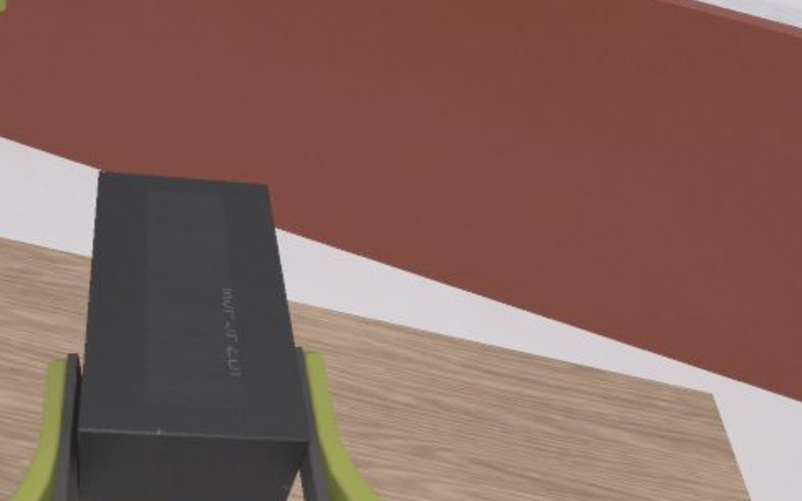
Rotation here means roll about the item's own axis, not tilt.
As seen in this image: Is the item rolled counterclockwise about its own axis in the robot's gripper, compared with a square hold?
no
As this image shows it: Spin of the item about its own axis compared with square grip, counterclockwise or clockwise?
clockwise
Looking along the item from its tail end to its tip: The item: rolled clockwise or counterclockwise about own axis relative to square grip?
clockwise
